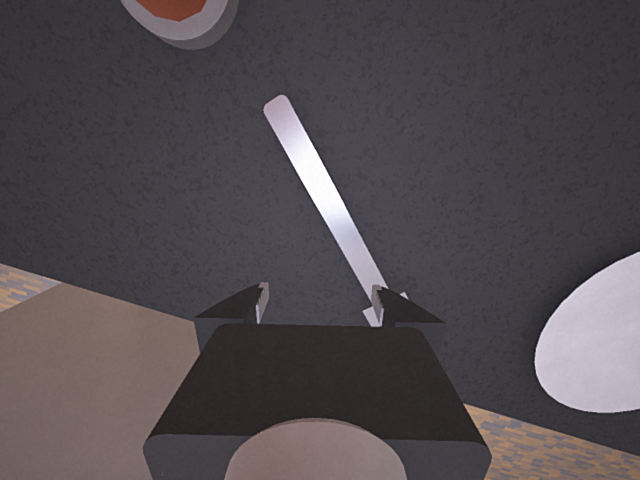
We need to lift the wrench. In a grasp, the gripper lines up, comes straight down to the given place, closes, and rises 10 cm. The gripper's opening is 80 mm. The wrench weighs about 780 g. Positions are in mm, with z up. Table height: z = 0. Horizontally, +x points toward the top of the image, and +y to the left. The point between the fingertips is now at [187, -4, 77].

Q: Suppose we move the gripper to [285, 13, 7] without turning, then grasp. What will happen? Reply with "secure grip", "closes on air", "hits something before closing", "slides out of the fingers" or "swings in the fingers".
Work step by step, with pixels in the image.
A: Open fingertips: [260, 156] and [346, 158]
Their height above the table: 7 mm
Way in: clear.
The fingers overlap it by 7 mm from their tips.
Width at the pads: 34 mm
Once gripped, the pads press on it about 30° from head-on.
Weight: about 780 g
Center of mass: [352, 245], 99 mm horizontally from the middle of where it's gripped
That's more twist than the pads can resist.
Answer: swings in the fingers
